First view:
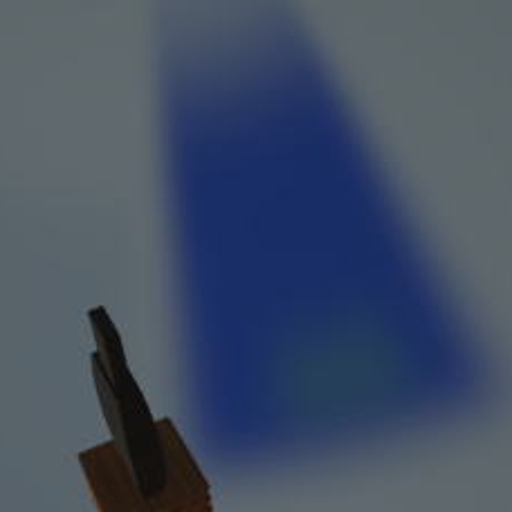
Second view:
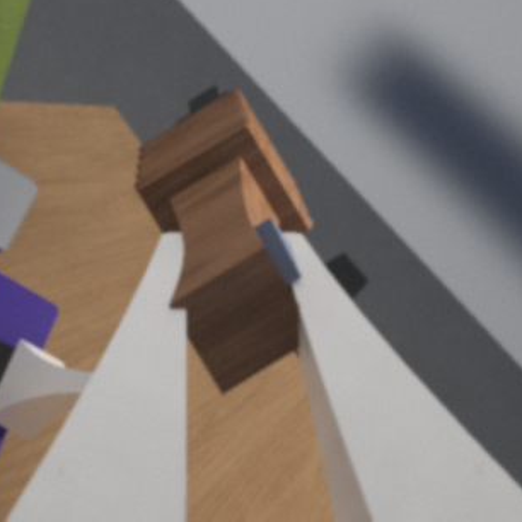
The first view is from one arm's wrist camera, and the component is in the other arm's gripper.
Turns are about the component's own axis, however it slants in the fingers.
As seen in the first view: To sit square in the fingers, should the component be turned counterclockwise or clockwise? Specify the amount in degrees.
31 degrees counterclockwise
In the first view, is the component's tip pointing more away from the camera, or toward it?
toward
